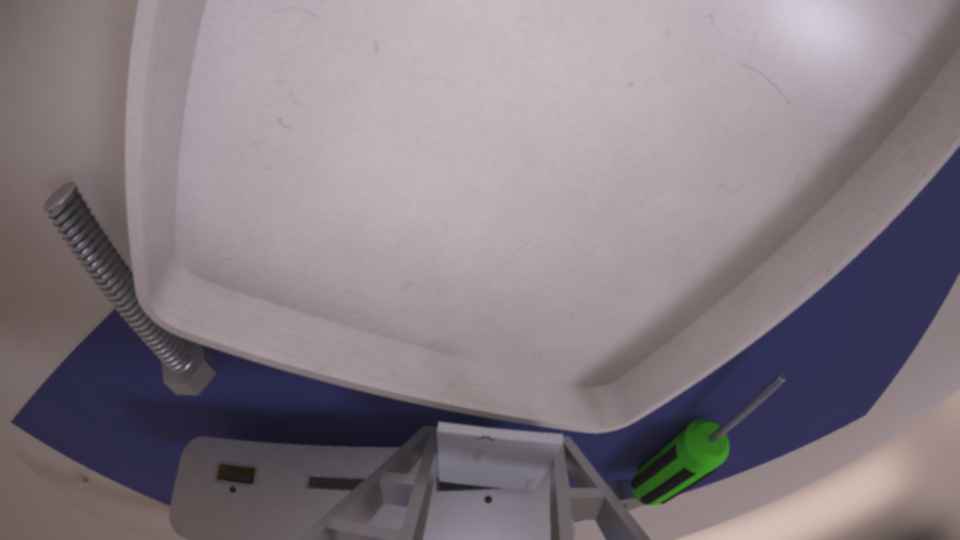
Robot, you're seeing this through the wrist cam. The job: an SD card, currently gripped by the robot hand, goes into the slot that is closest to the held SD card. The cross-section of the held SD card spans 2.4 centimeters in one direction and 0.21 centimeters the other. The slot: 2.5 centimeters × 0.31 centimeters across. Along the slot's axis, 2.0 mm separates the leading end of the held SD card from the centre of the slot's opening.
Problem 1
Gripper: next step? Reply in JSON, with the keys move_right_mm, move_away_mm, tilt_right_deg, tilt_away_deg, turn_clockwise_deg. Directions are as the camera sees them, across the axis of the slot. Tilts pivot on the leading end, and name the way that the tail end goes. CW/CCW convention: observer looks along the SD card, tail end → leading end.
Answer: {"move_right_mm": -0.1, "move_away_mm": 0.9, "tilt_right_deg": -4, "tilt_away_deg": -2, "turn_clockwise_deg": -9}
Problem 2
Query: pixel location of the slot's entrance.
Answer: (486, 481)
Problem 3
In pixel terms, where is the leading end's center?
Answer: (487, 483)
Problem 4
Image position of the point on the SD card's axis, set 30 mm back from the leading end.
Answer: (499, 437)
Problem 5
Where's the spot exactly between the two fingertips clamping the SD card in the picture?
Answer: (496, 439)
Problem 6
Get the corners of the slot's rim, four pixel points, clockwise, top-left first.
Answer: (438, 478), (534, 472), (535, 483), (438, 489)
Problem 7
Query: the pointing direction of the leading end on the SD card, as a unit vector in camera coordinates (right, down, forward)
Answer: [-0.07, 0.71, 0.70]
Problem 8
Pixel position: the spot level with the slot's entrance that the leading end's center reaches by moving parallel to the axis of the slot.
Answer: (487, 485)
